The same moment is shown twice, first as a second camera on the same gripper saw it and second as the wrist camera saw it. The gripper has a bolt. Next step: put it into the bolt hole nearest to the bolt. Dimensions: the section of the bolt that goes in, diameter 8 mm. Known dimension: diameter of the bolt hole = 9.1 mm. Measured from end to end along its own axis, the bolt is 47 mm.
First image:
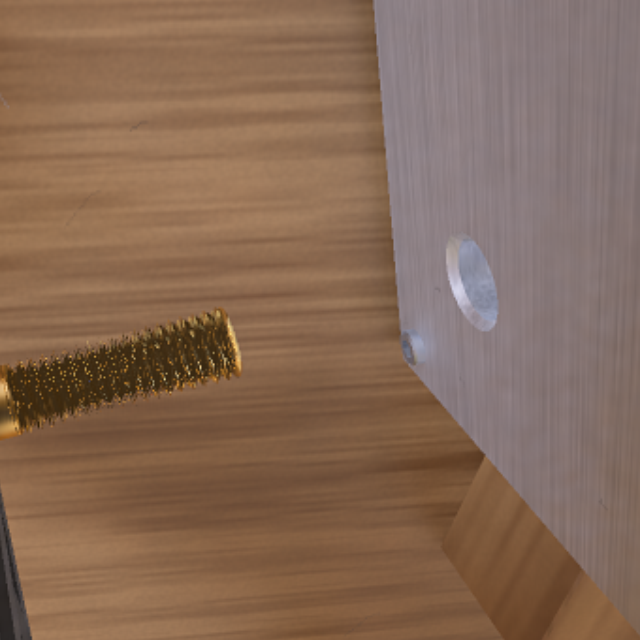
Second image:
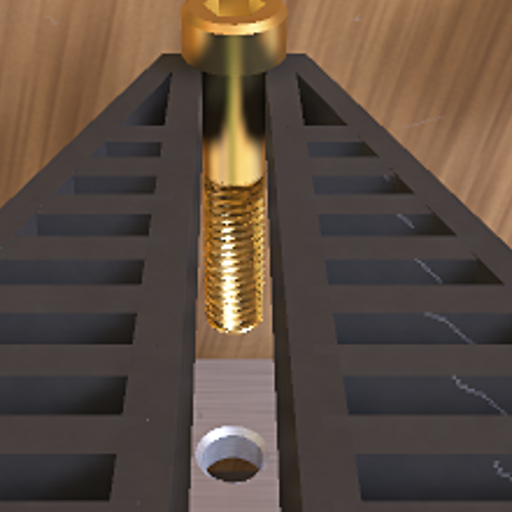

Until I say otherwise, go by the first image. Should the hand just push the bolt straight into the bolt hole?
Yes. It's lined up and straight, so guide it straight in.
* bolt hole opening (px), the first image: (470, 281)
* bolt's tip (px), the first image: (231, 341)
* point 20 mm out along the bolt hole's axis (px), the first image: (287, 330)
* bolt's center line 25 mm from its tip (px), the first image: (4, 401)
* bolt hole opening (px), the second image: (232, 454)
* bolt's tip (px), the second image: (233, 316)
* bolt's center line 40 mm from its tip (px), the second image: (234, 56)
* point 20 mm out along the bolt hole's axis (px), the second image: (232, 351)
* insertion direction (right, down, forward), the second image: [0.00, 0.86, 0.52]
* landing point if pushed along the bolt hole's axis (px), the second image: (233, 451)
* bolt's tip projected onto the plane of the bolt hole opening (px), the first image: (468, 278)
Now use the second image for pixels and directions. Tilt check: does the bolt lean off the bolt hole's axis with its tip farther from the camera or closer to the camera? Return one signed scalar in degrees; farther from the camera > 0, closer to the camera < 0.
0
